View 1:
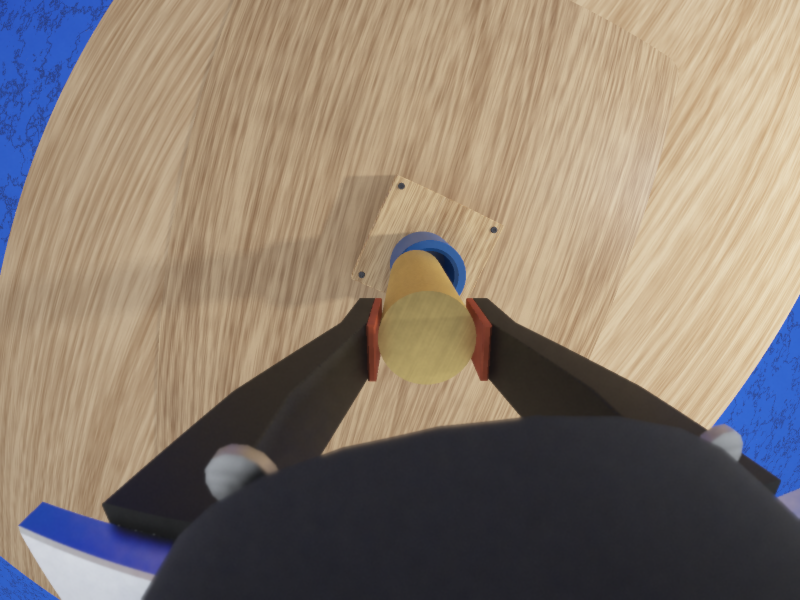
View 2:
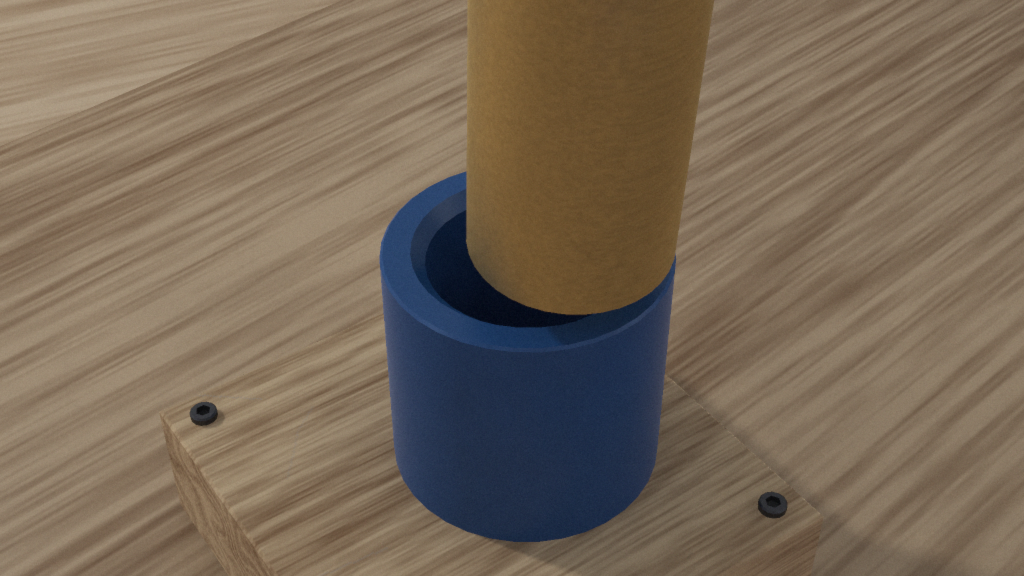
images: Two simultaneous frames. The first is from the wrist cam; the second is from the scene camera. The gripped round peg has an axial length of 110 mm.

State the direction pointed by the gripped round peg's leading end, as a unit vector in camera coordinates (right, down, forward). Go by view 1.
[0.00, -0.25, 0.97]

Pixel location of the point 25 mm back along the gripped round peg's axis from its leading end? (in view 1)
(418, 284)

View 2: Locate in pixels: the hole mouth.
(527, 248)

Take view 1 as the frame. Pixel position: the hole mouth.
(429, 277)

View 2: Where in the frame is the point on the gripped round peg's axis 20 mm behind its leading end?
(580, 122)

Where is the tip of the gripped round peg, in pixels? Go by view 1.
(416, 275)

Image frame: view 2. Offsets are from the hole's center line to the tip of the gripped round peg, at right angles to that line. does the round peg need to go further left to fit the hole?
yes

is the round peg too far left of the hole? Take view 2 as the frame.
no

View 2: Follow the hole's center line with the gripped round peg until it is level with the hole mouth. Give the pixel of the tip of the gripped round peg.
(569, 277)

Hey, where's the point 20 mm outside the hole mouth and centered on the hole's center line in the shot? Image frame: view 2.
(528, 130)

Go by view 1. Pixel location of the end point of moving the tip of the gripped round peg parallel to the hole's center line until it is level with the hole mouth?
(415, 273)

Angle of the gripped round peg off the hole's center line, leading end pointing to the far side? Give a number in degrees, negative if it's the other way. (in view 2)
5

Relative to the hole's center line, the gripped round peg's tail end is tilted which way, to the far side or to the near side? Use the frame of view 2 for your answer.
near side

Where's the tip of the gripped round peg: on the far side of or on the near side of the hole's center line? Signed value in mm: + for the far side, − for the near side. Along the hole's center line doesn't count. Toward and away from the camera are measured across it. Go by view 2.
-6.1

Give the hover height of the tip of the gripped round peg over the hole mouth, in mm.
7.0

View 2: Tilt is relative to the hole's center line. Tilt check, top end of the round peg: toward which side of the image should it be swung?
Left

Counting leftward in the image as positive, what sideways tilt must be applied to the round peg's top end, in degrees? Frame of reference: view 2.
2°

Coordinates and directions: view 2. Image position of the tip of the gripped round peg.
(571, 237)

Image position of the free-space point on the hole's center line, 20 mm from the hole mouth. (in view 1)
(434, 286)
